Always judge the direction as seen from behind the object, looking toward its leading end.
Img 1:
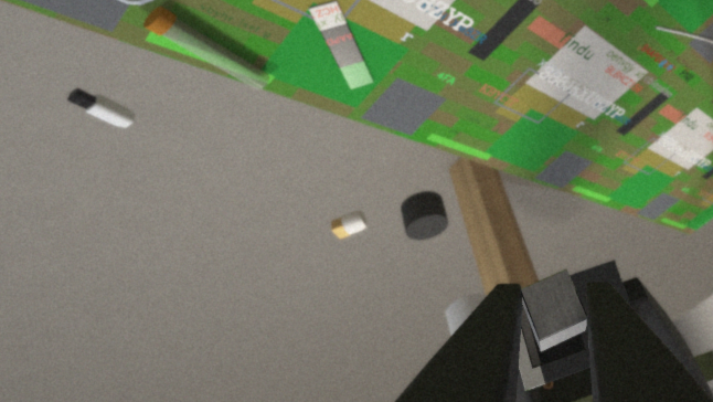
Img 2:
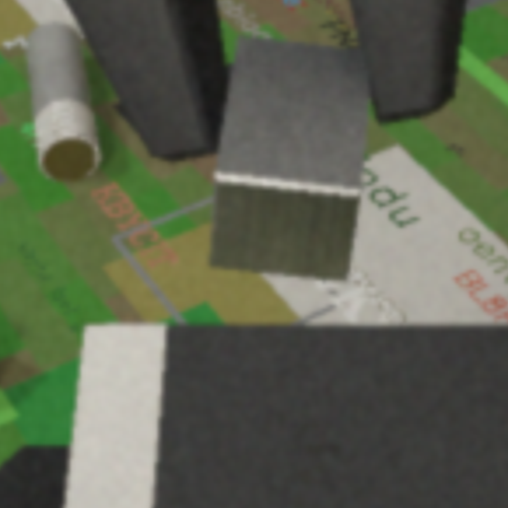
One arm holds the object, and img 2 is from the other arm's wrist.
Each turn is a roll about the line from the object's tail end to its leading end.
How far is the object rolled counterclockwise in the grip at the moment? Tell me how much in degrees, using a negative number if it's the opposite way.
+23
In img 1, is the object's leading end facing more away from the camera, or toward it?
Away
